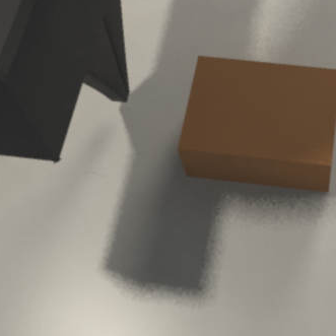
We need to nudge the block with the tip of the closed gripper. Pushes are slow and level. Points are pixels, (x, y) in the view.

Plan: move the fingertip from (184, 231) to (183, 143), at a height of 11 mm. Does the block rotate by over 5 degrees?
Yes.
